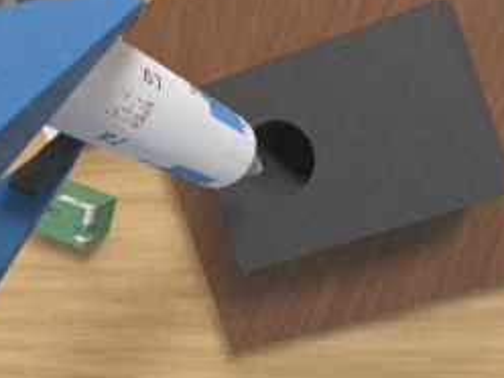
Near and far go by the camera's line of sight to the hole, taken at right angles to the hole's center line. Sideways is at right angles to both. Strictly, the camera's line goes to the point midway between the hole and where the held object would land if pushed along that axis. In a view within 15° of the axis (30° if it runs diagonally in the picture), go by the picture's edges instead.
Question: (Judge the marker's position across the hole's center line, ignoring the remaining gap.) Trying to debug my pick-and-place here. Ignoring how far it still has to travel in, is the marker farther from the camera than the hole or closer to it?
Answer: Closer
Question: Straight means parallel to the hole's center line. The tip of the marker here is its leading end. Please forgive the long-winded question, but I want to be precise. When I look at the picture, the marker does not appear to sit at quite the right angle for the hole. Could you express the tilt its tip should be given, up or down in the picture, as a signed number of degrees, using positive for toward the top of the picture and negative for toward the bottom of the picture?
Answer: +22°
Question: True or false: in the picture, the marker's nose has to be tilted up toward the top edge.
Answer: True
